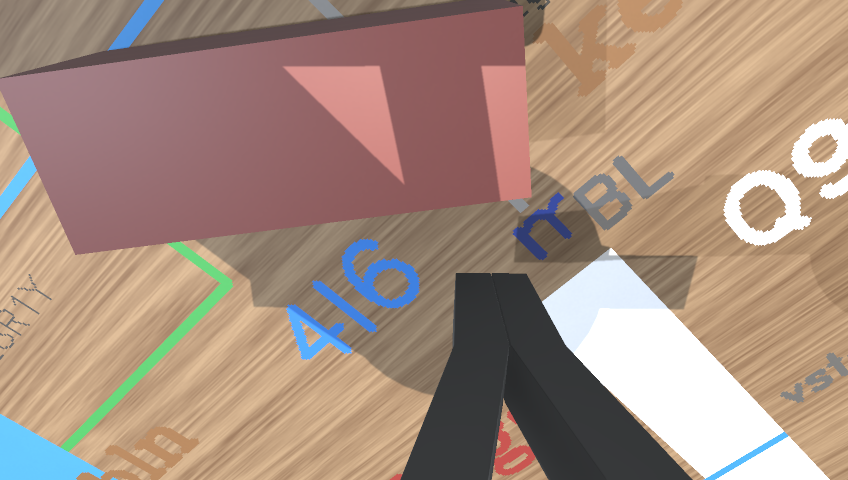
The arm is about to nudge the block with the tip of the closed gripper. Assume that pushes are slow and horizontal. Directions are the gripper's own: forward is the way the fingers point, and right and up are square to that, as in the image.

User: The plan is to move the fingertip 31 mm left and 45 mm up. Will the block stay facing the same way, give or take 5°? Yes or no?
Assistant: No

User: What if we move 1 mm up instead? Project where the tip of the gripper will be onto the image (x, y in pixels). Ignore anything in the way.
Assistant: (489, 295)

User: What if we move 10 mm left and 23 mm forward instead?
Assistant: (435, 247)

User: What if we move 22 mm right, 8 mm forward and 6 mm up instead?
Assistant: (585, 256)
